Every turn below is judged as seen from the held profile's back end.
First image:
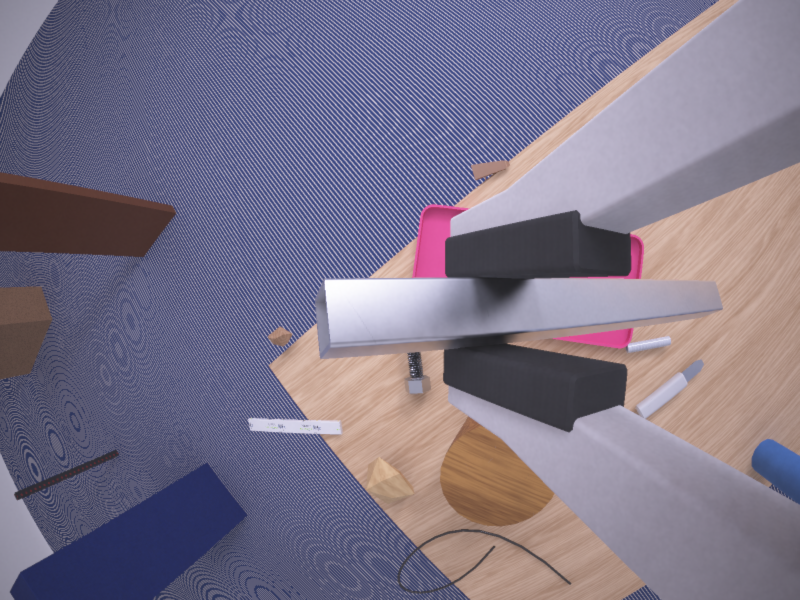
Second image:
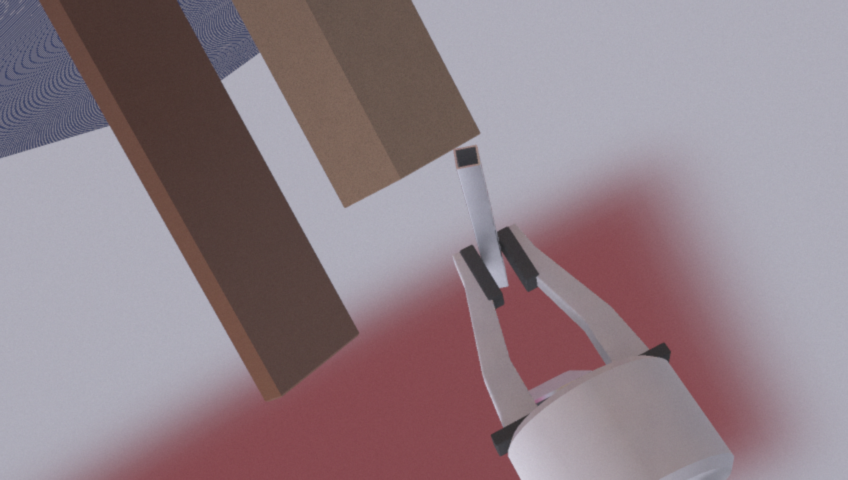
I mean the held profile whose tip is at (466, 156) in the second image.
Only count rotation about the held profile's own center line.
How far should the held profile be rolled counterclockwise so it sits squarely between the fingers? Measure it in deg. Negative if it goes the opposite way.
-19
